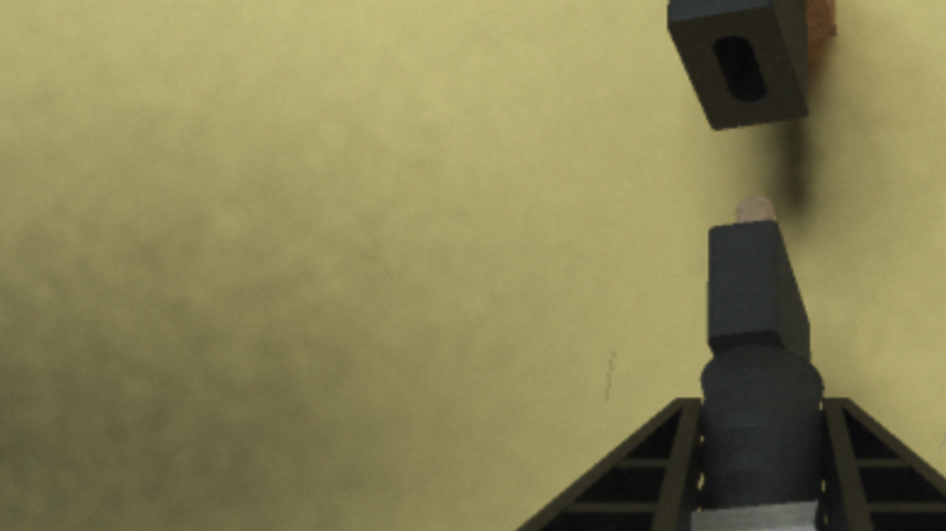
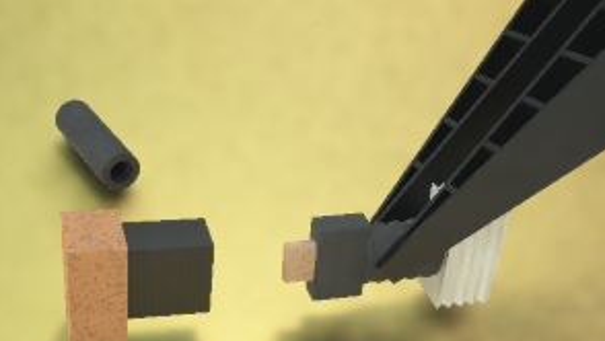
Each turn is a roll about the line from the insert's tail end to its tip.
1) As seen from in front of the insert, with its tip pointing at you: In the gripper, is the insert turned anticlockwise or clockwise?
Clockwise
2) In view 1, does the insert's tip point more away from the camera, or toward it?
Away
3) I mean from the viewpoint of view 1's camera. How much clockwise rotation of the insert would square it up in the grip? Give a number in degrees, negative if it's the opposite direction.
11
